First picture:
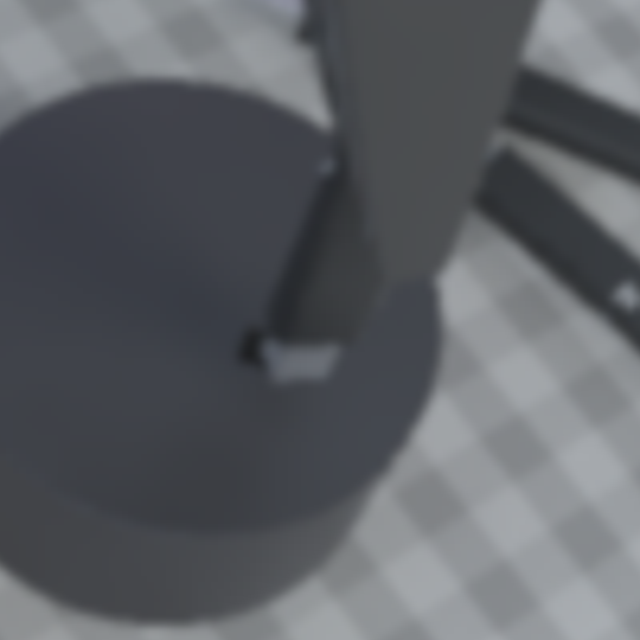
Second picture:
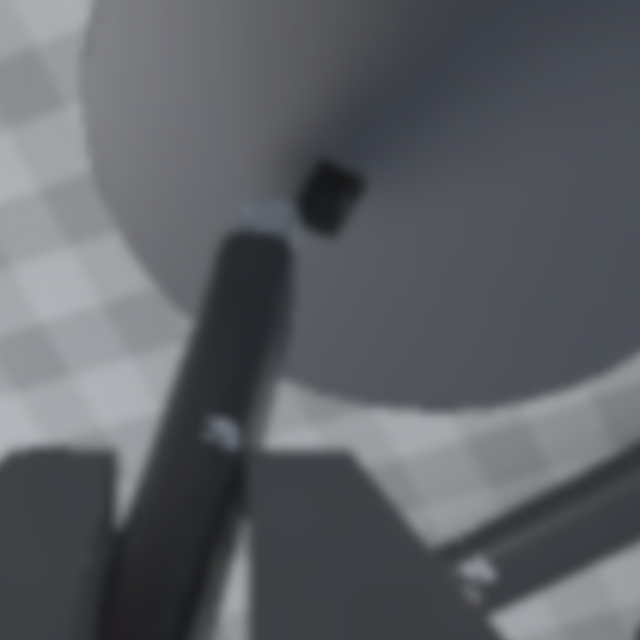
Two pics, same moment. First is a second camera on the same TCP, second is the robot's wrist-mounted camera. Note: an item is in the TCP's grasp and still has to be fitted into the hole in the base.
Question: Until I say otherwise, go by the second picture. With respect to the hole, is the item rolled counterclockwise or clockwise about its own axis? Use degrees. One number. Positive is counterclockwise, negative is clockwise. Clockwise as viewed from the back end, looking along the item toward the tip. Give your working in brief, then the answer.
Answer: Across its tip, its midline runs from (246, 231) to (296, 234)
Matched to the hole, that would run from (248, 222) to (294, 243)
So it's rolled about 24° counterclockwise
Final answer: 24
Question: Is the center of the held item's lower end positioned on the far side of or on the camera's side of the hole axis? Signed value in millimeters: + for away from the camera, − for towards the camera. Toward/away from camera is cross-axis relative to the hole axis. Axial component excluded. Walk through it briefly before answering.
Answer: The second picture: tip at (271, 232), hole at (327, 199)
The first picture: tip at (295, 362), hole at (271, 351)
Let g be the gap along the axis, d the offset away from the second picture's camera, and s the offset to the right in the second picture
s ≈ -3.6 mm
In the second picture it looks 3.6 mm out along the axis: 0.47 g + 0.88 d + 0.02 s = 3.6
In the first picture it looks 2.7 mm across the axis (right is positive): 0.94 d - 0.34 s = 2.7
Solving: g = 4.9 mm, d = 1.6 mm
Final answer: 1.6
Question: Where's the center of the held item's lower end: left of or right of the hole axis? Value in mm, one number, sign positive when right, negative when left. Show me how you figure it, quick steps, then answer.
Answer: Tip at (271, 232), hole at (327, 199)
Gap along the axis ≈ 4.9 mm
Pushed straight in, it lands at (279, 204)
Its miss has a component of 44.8 px left
Scale that way ≈ 12.29 px/mm
Offset = 44.8 / 12.29 = 3.6 mm
Final answer: -3.6
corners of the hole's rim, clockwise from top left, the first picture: (247, 324), (305, 343), (295, 378), (237, 359)
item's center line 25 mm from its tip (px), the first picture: (355, 235)
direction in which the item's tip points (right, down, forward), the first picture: [-0.26, 0.45, 0.85]
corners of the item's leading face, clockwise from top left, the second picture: (246, 197), (297, 201), (295, 267), (245, 263)
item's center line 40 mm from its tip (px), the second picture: (180, 543)
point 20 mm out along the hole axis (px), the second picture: (296, 326)
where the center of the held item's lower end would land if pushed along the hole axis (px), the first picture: (285, 383)
